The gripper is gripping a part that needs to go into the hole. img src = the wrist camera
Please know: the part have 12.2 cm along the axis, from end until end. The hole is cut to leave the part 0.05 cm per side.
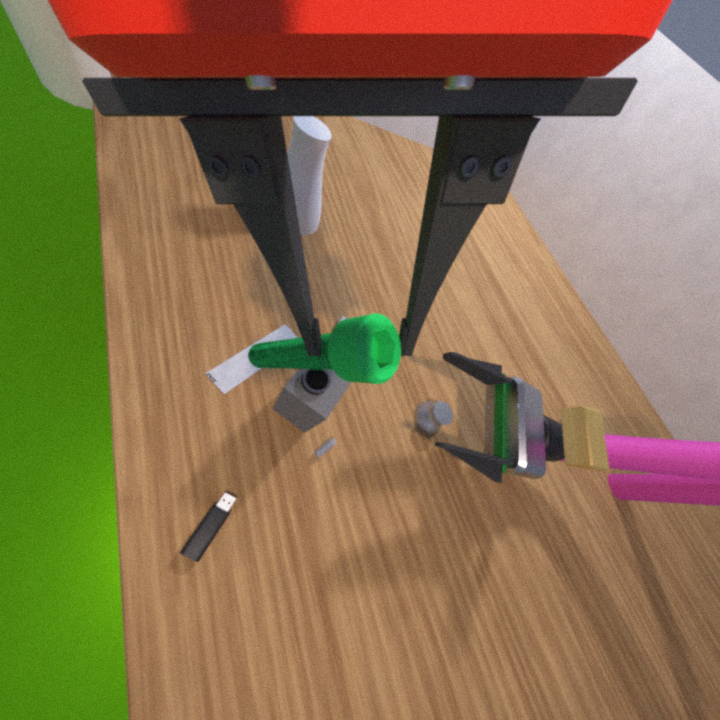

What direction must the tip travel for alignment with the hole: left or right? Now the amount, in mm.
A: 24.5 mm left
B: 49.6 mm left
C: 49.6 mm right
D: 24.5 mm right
C

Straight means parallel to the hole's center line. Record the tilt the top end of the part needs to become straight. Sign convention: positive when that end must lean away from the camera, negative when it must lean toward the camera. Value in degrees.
10°

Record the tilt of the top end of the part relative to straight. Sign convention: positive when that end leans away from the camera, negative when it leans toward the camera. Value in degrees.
-10°

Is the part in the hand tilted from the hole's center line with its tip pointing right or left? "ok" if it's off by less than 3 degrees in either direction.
left

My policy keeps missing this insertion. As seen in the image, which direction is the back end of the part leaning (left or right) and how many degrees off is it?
Right, 27 degrees

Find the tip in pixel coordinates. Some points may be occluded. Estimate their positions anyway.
(260, 355)

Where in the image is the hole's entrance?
(317, 378)

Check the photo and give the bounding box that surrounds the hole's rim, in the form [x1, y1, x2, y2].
[305, 367, 328, 390]

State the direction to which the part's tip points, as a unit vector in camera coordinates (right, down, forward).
[-0.72, 0.01, 0.69]

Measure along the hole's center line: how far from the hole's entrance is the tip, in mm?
15.0 mm

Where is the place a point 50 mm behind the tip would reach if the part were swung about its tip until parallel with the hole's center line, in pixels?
(266, 322)

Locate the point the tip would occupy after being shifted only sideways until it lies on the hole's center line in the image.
(321, 373)
